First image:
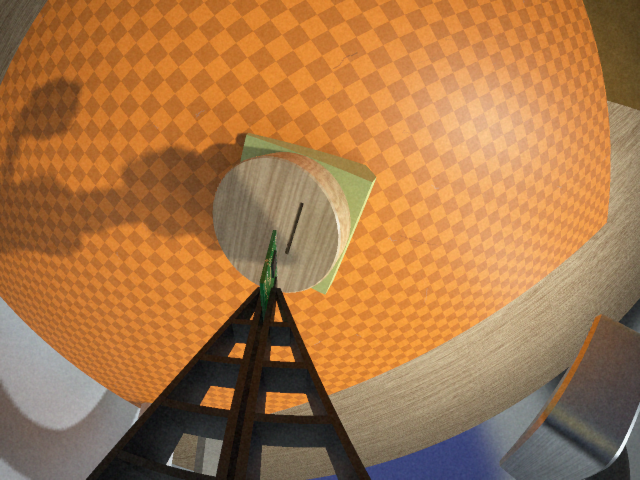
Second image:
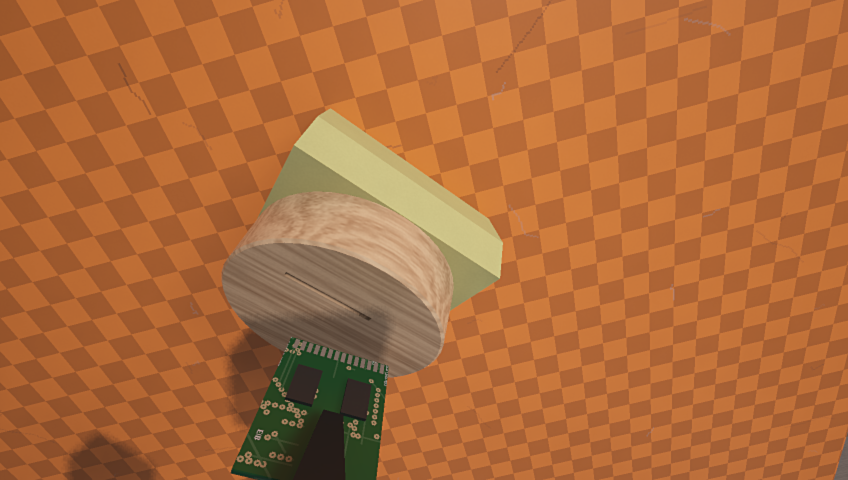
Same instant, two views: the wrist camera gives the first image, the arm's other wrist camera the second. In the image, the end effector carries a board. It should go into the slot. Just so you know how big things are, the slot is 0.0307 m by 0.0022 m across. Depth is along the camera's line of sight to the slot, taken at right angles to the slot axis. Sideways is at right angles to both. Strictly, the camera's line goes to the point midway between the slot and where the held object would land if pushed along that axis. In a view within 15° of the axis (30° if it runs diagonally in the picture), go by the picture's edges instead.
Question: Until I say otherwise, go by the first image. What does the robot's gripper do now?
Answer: Tilt the board's rear end 18° toward the top of the picture and 11° further from the camera, pivoting on its leading end. Twist it 14° clockwise, as seen from its rear end. Move the board 4.4 mm toward the top of the picture and 9.2 mm nearer to the camera. Then slide it straight in.
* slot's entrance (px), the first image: (293, 229)
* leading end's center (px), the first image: (275, 257)
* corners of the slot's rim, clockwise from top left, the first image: (299, 201), (303, 203), (288, 254), (284, 253)
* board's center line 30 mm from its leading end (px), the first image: (267, 298)
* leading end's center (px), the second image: (340, 353)
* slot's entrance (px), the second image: (328, 297)
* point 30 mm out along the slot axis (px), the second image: (287, 387)
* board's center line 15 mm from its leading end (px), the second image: (329, 393)
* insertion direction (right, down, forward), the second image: [0.20, -0.69, 0.70]
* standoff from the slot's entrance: 14.7 mm
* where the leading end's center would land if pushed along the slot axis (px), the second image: (356, 312)
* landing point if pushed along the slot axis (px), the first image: (288, 245)

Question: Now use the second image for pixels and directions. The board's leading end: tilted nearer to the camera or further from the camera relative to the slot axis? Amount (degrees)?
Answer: further, 21°

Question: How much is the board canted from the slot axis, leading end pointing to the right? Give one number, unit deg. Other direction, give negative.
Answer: -4

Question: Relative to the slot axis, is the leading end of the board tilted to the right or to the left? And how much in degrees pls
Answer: left, 4°
